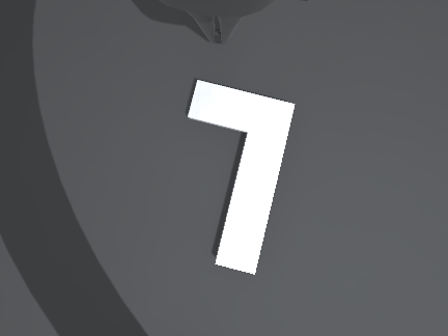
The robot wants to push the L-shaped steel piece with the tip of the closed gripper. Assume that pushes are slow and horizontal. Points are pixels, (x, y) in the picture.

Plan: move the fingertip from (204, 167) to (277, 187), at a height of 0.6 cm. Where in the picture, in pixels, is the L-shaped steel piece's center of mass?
(246, 161)

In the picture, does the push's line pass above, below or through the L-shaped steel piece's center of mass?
Below it

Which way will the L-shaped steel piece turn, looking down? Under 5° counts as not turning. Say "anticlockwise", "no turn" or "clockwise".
anticlockwise
